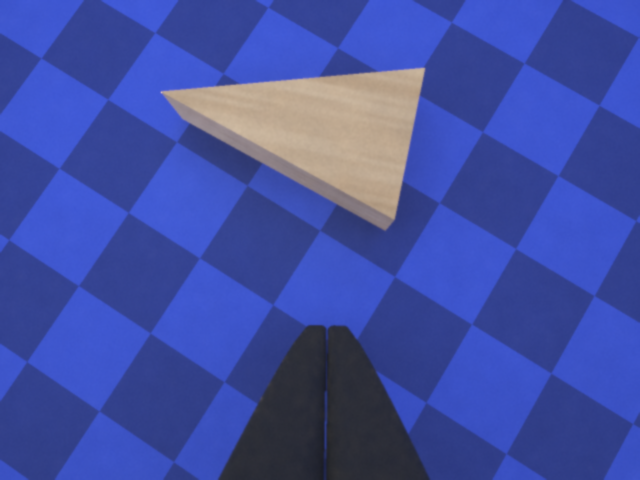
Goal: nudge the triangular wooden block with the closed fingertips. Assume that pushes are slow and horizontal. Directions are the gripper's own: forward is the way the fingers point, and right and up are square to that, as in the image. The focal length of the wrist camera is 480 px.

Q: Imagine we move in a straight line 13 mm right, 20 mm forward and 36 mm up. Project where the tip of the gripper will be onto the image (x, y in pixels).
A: (383, 163)

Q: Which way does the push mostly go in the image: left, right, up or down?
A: up

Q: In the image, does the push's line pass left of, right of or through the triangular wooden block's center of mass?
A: Right of it

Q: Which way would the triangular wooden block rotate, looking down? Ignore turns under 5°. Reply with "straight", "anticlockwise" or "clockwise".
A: anticlockwise
